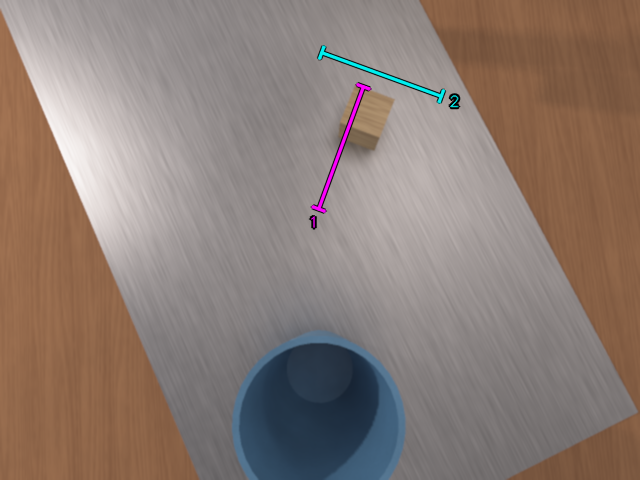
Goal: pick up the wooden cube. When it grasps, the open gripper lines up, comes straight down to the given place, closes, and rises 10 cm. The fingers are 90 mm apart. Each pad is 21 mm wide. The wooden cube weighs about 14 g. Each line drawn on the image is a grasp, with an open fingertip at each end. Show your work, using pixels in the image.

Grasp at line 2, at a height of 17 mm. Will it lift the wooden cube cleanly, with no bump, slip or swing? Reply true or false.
Open fingertips: (321, 52) and (441, 96)
Way in: clear.
Between the pads: nothing. They close 9 mm to the side of it.
Answer: false
